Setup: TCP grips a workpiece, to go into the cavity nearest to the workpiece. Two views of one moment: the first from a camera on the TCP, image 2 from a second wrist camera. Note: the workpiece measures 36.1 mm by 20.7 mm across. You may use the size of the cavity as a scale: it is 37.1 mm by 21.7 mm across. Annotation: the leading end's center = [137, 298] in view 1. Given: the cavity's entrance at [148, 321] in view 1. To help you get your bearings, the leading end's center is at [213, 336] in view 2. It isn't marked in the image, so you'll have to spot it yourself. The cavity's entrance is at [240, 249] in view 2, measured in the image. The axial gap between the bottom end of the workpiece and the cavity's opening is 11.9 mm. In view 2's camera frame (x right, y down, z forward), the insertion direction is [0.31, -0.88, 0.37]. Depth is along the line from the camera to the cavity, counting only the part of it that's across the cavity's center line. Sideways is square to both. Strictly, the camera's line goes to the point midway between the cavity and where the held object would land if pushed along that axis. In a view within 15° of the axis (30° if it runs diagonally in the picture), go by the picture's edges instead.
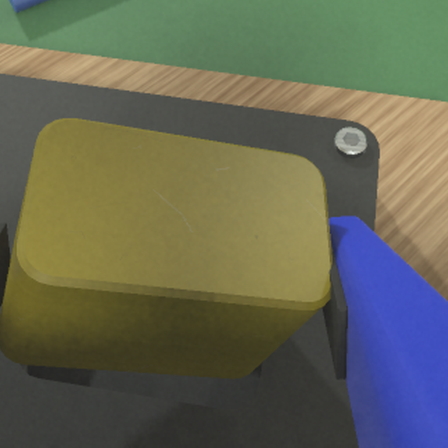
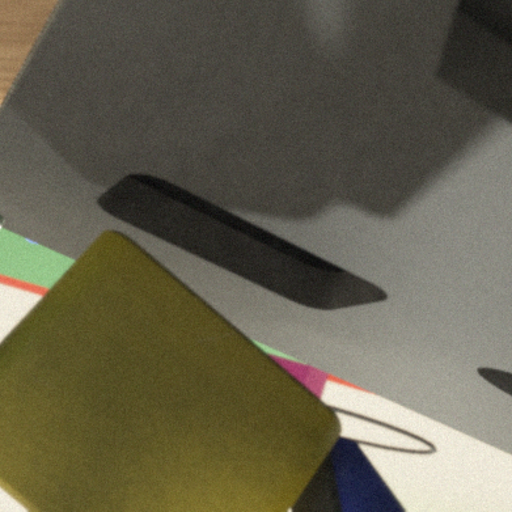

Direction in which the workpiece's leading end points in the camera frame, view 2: [0.58, -0.70, 0.41]
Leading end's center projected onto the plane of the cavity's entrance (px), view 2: [244, 248]

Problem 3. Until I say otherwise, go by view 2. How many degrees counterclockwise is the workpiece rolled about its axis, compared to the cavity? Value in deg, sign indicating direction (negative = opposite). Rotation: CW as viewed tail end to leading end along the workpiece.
11

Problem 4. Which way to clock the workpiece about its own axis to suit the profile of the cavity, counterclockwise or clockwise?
Clockwise

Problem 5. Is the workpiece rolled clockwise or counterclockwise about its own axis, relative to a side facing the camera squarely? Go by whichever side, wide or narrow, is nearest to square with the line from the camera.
Clockwise

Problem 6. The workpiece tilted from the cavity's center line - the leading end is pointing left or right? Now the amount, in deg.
Right, 19°

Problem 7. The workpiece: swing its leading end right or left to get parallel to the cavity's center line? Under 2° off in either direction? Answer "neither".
Left
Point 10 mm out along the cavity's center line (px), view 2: [214, 322]
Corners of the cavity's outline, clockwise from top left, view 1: [56, 241], [276, 274], [254, 414], [8, 373]
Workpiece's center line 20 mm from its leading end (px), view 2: [104, 471]
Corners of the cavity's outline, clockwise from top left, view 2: [88, 204], [138, 165], [402, 297], [316, 312]
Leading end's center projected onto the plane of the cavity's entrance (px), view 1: [146, 329]

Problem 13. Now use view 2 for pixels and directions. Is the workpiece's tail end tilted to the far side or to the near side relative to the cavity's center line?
Near side
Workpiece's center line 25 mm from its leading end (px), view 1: [182, 220]

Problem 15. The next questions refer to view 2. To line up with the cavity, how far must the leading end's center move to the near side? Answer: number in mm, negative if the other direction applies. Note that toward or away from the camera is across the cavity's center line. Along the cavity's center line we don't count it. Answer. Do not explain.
-1.1

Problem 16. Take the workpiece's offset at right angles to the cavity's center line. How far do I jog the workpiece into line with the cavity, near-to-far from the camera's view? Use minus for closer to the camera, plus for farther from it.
+1.1 mm
